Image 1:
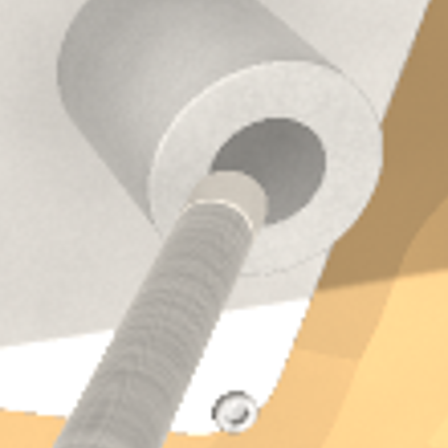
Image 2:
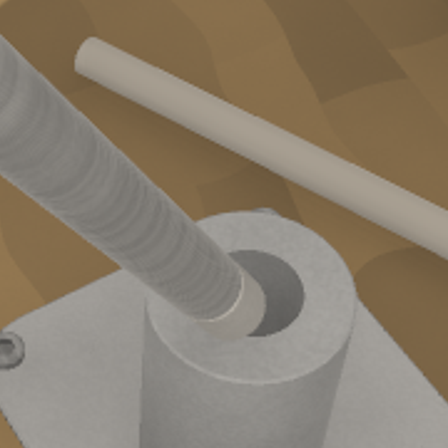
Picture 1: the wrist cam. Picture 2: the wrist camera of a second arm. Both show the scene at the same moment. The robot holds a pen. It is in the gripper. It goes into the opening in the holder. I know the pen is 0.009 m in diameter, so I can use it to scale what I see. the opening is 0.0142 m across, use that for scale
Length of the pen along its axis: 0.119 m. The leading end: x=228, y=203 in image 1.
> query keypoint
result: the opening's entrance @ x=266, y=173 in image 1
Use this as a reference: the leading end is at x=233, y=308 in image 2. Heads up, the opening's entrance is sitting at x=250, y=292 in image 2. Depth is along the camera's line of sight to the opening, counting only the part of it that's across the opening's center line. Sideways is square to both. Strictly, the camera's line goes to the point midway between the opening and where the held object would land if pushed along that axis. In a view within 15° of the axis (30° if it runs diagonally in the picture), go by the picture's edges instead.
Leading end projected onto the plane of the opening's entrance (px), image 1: x=217, y=190
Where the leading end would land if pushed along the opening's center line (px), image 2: x=231, y=325
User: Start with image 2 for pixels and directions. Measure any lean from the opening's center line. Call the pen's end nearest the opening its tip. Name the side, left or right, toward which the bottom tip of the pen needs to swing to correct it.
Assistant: left
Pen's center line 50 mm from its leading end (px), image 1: x=144, y=372
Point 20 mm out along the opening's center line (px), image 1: x=329, y=239
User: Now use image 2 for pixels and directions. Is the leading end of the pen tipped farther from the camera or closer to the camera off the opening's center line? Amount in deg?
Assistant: Farther, 22°
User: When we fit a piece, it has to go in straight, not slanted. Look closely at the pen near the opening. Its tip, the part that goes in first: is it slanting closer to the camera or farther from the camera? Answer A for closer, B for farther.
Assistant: B
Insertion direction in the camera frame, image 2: [0.03, 0.58, 0.81]
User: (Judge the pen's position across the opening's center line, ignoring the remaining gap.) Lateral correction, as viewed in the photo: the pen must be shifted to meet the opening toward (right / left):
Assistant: Right
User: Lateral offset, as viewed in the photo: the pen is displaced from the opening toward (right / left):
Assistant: Left
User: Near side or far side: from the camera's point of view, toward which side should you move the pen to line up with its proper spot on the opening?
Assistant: Far side
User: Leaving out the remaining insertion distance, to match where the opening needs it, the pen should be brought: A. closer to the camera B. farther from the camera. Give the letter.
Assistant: B
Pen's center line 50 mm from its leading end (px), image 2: x=87, y=183
